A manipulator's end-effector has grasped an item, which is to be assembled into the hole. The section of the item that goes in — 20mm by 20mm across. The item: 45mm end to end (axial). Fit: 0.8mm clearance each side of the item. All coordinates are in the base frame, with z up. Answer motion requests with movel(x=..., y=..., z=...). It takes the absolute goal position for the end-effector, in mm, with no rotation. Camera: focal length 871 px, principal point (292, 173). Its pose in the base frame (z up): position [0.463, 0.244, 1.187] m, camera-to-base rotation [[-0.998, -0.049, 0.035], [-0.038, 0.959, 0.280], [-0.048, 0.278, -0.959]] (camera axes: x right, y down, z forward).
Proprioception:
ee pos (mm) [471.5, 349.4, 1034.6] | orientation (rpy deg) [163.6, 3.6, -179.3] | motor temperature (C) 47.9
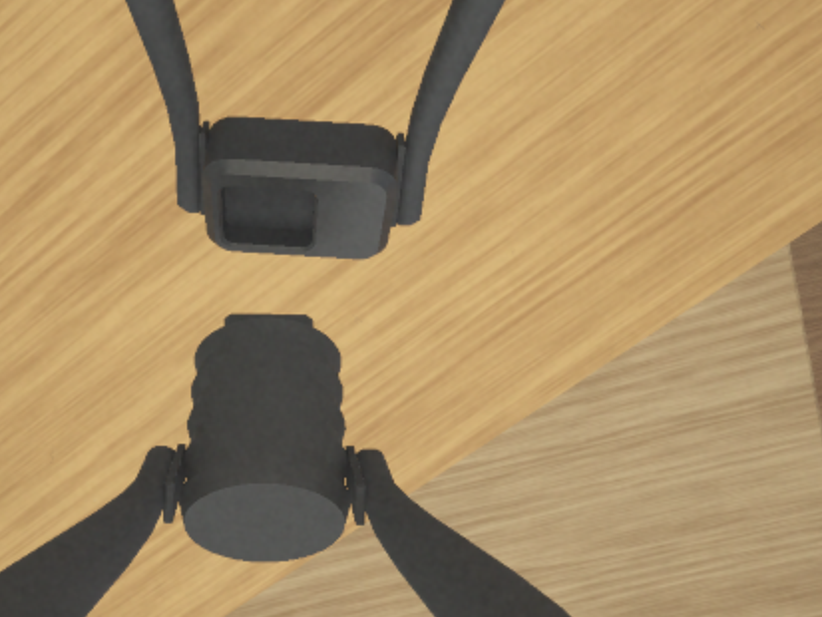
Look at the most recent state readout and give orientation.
[163.6, 3.6, -179.3]
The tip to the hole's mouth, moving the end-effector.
movel(x=473.4, y=324.4, z=1021.3)
